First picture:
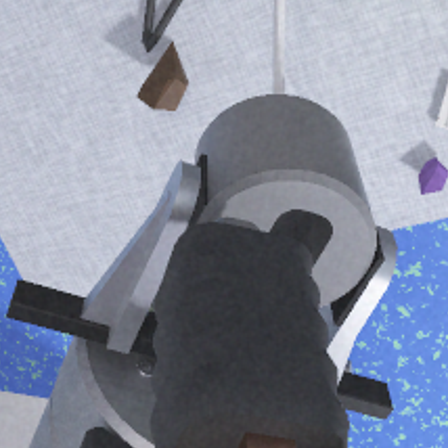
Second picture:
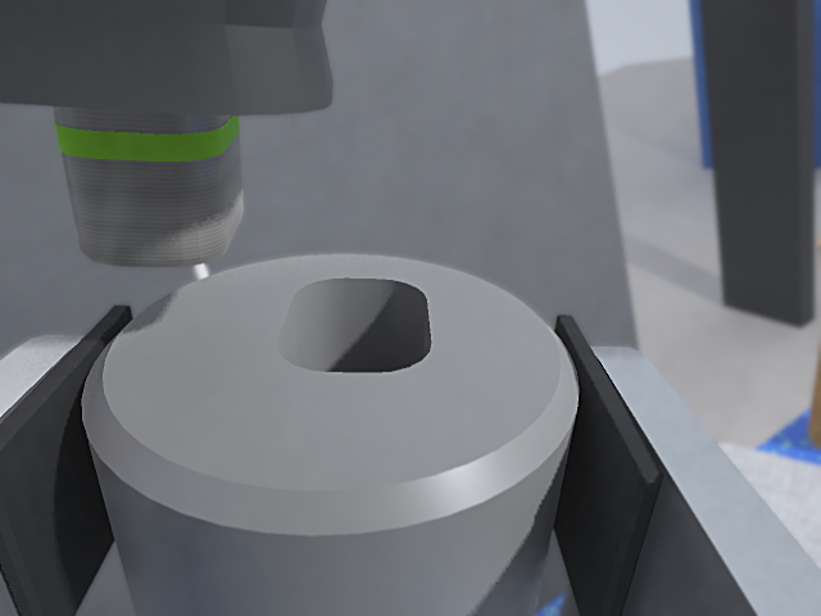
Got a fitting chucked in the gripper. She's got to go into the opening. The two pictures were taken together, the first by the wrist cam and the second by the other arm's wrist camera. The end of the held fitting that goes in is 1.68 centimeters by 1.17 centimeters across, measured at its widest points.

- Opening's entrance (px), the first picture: (295, 243)
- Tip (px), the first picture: (228, 247)
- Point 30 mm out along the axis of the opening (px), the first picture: (308, 339)
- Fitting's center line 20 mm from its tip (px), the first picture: (234, 312)
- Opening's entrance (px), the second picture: (357, 318)
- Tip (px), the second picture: (170, 233)
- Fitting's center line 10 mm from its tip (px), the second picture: (157, 117)
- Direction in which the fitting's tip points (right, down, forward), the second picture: [-0.07, 0.89, 0.44]
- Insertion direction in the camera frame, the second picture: [-0.04, 0.89, 0.45]
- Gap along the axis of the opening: 8.5 mm
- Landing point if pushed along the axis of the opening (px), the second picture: (183, 316)
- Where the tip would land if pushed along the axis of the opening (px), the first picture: (228, 223)
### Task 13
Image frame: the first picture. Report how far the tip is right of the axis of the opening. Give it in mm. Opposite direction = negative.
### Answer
-15.0
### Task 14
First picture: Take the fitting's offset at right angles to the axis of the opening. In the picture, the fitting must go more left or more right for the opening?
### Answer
More right
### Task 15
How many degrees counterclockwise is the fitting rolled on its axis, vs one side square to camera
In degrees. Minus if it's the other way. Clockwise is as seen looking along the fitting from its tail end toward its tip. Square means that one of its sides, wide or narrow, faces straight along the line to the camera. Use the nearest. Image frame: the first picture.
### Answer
-21
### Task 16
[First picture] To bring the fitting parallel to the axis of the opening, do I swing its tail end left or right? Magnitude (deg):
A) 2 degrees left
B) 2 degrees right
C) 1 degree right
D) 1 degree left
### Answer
A
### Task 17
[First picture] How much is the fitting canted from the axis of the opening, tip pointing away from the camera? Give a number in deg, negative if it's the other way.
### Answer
0
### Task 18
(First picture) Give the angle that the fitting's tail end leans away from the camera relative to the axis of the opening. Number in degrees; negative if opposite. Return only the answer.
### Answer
0
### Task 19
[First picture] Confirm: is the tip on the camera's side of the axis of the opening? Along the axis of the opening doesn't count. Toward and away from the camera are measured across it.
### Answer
Yes
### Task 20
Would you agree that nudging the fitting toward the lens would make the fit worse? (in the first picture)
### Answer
Yes
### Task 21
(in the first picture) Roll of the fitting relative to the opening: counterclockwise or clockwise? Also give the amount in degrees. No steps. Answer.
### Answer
5 degrees counterclockwise
